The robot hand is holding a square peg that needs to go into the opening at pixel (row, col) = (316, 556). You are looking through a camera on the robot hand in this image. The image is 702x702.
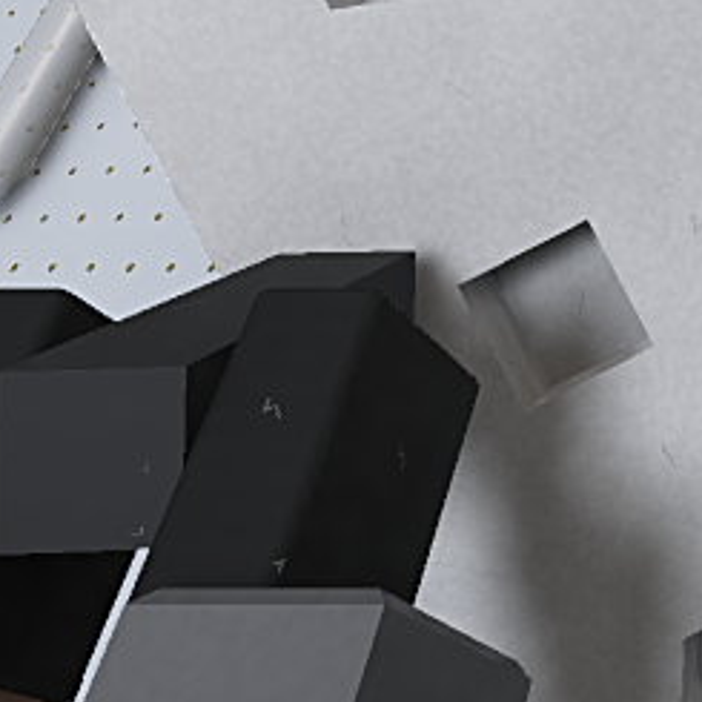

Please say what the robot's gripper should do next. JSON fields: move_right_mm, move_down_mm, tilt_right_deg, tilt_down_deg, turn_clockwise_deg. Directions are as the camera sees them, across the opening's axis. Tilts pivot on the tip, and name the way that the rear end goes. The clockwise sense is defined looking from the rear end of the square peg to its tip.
{"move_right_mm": 16.6, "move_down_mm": 1.1, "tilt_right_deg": -3, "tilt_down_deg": 3, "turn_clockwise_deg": -27}
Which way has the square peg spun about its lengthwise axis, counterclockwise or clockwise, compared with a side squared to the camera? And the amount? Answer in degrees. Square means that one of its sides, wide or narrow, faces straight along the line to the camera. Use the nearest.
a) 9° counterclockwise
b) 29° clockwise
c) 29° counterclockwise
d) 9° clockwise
b
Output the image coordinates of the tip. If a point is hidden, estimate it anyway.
(346, 317)
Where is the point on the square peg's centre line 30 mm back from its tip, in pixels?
(116, 444)
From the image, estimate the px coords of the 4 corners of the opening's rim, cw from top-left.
(457, 285), (587, 219), (654, 346), (524, 412)
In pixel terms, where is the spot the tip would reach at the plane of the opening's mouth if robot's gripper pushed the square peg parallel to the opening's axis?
(366, 305)
